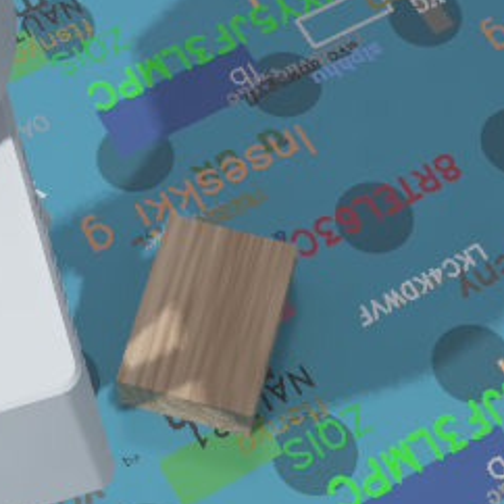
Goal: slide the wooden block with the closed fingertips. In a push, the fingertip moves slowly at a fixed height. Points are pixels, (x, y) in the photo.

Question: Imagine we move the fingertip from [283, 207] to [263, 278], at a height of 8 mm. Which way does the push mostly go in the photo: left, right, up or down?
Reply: down

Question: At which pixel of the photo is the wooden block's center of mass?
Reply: [209, 324]

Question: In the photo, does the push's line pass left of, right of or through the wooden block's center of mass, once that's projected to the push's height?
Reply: Right of it

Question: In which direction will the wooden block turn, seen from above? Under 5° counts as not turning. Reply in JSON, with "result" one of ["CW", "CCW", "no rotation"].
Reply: {"result": "CW"}
